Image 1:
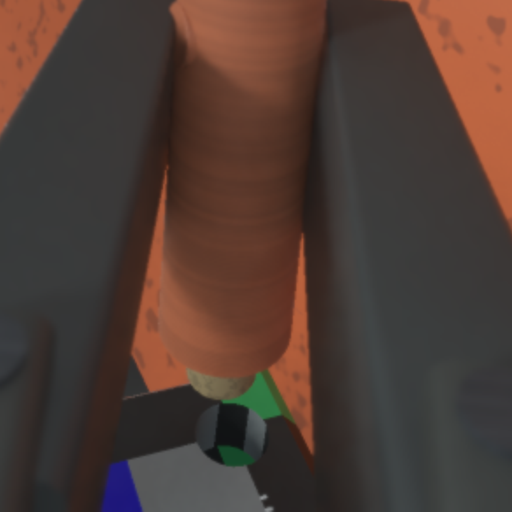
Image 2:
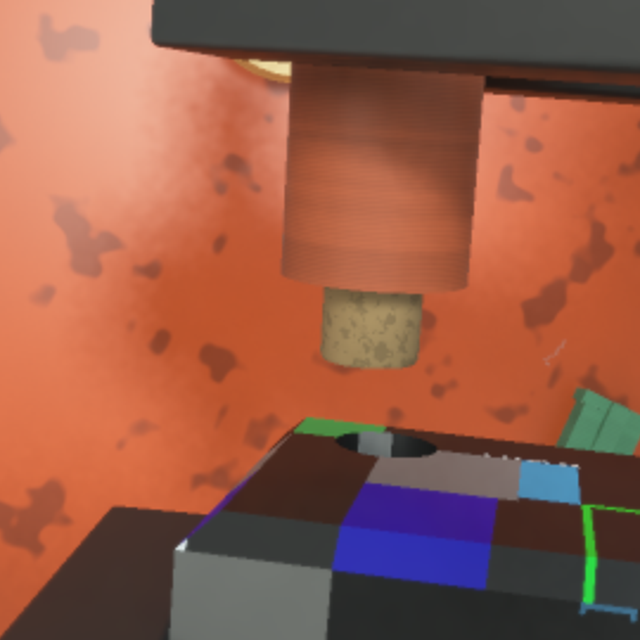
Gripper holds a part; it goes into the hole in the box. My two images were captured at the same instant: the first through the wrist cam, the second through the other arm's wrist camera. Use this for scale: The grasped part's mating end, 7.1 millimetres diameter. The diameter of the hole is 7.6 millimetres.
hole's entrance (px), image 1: (232, 433)
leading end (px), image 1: (221, 373)
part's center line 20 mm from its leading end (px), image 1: (234, 203)
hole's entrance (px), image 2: (386, 444)
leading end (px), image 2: (369, 359)
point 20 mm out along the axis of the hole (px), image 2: (412, 170)
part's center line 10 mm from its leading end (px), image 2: (378, 219)
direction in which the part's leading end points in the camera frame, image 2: [-0.07, 0.97, 0.23]
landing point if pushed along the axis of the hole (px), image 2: (361, 445)
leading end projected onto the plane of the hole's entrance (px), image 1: (214, 423)

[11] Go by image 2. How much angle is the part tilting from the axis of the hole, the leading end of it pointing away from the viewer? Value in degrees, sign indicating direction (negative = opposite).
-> +1.5

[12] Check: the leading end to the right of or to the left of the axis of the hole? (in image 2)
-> left

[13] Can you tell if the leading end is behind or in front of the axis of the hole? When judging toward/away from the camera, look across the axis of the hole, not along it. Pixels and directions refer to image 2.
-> in front
